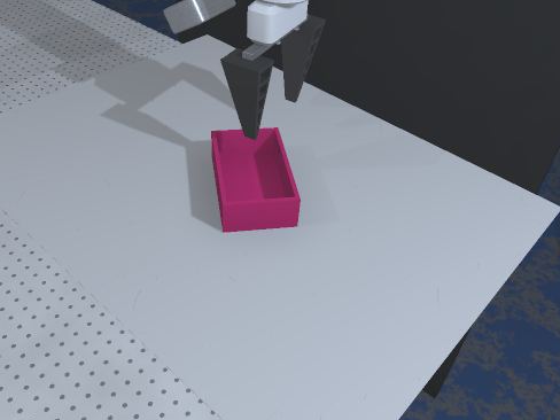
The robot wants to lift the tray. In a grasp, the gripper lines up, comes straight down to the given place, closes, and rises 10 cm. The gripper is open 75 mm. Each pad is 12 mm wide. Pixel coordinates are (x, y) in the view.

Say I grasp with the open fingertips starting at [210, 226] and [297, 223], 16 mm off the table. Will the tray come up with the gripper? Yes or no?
No
